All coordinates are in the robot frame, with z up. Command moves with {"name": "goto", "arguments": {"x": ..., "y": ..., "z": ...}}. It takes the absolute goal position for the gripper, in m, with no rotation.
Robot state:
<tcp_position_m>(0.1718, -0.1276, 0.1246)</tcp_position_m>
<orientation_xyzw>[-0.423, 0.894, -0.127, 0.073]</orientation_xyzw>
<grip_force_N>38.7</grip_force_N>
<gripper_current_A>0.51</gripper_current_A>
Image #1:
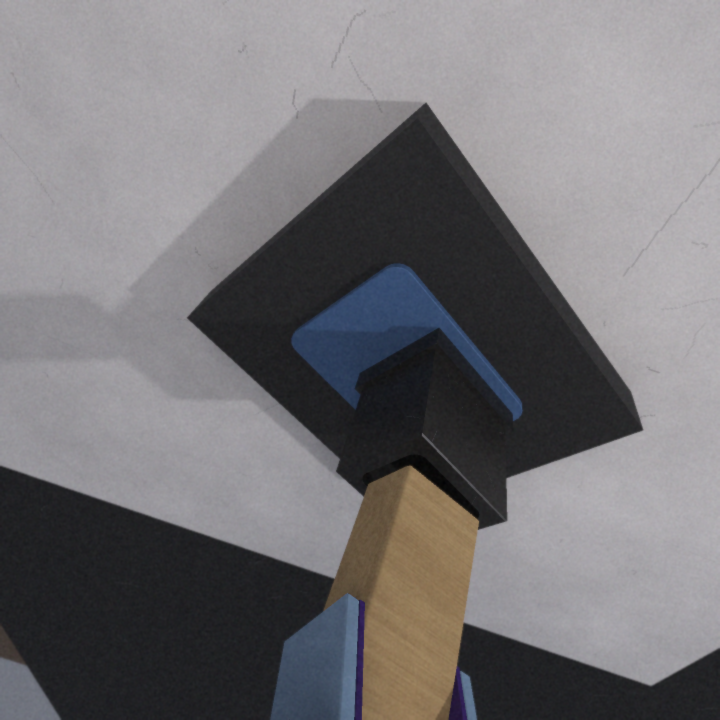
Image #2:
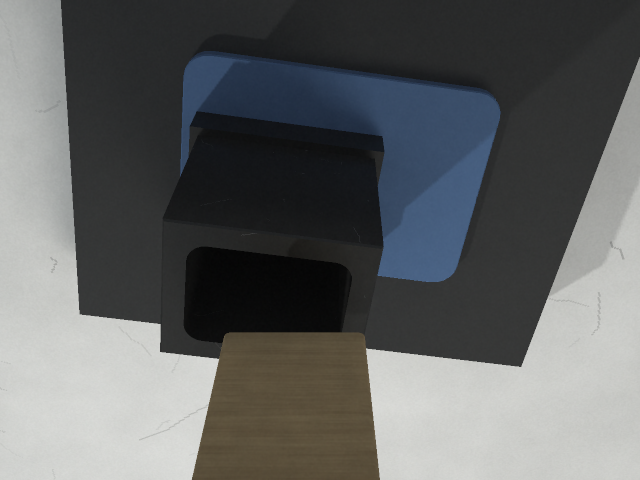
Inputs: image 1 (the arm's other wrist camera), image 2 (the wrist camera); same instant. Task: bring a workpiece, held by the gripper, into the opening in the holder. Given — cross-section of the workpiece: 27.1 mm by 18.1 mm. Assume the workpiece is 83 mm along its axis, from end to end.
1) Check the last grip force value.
38.7 N

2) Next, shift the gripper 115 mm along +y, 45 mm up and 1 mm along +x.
{"name": "goto", "arguments": {"x": 0.1728, "y": -0.0126, "z": 0.1696}}
